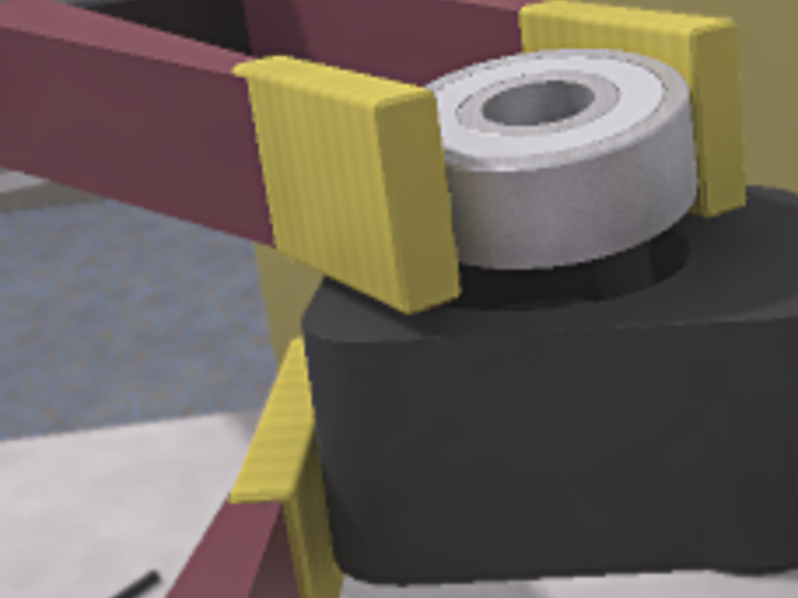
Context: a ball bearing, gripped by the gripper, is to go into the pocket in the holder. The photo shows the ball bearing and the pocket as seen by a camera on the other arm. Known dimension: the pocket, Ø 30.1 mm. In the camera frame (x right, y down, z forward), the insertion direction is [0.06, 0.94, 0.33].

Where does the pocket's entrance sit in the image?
(539, 257)

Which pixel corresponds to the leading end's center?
(551, 197)

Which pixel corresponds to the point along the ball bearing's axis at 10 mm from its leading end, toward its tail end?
(538, 104)

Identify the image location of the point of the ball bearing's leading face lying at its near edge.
(559, 265)

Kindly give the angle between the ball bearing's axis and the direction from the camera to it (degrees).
64°

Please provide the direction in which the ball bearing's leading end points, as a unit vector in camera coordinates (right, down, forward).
[0.12, 0.87, 0.48]

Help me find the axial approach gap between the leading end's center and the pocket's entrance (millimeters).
7.1 mm

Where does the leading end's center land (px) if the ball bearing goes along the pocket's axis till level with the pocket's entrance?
(557, 264)

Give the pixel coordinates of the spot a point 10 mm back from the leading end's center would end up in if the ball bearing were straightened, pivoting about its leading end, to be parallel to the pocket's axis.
(544, 99)

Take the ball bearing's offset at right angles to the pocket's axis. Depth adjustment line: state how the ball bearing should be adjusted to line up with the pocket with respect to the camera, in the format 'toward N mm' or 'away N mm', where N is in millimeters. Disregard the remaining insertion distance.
away 2.8 mm

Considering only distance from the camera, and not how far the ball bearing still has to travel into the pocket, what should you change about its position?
Move it farther from the camera

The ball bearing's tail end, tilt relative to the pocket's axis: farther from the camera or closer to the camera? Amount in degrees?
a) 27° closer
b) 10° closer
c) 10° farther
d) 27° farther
b

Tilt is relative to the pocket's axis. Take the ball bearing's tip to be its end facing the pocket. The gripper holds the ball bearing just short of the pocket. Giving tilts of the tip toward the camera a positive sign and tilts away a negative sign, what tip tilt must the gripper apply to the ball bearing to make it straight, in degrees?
+10°

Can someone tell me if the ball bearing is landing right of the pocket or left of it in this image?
It's landing right of it.

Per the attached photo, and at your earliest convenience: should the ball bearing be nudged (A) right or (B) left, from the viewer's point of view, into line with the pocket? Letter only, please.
B

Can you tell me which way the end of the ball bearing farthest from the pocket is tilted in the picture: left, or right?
Left

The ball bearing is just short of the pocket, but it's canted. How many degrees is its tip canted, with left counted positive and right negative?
-4°
